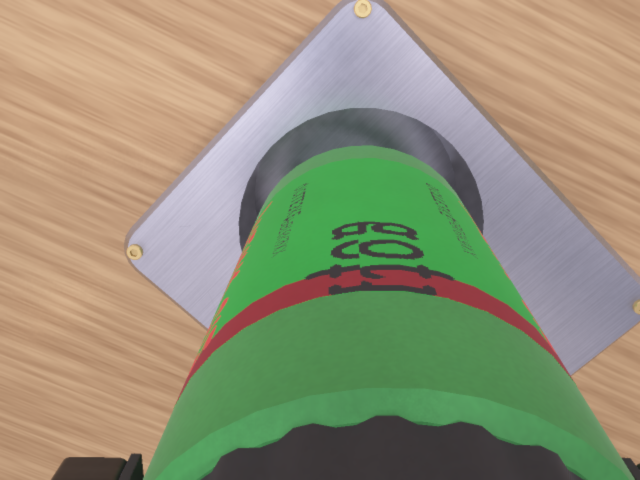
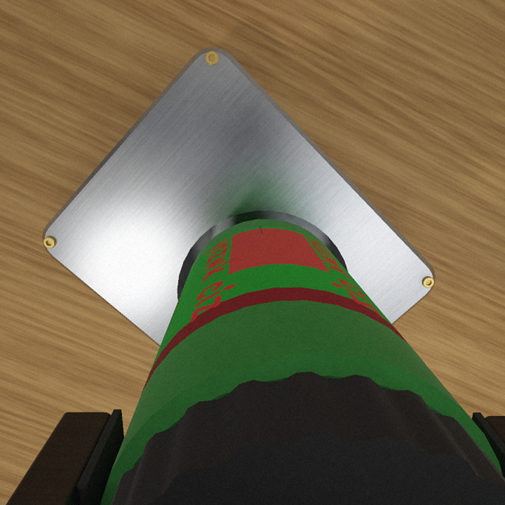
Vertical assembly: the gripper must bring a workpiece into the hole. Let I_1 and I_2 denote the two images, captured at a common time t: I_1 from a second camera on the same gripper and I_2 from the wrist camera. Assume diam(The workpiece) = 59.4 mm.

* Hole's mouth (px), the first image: (360, 232)
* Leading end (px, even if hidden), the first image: (361, 251)
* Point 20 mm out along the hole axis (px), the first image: (364, 255)
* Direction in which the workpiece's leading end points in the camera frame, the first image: [0.04, -0.35, 0.94]
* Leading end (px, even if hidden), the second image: (264, 294)
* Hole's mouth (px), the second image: (263, 296)
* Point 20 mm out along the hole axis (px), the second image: (265, 317)
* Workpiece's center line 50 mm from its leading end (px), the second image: (274, 355)
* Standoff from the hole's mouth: 7 mm
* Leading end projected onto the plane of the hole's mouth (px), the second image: (264, 288)
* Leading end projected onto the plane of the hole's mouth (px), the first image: (360, 243)
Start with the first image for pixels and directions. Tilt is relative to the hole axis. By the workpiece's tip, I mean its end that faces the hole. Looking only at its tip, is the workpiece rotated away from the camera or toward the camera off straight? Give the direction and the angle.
Toward the camera, 2°
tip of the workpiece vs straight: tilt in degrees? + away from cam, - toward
-2°
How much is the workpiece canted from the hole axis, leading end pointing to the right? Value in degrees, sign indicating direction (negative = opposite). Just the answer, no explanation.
2
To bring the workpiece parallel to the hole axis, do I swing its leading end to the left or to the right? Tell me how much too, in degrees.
Left, 2 degrees
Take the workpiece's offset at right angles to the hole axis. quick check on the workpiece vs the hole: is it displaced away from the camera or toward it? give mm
away from the camera, 3 mm
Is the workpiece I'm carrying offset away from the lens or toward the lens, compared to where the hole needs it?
It's offset away from the lens.
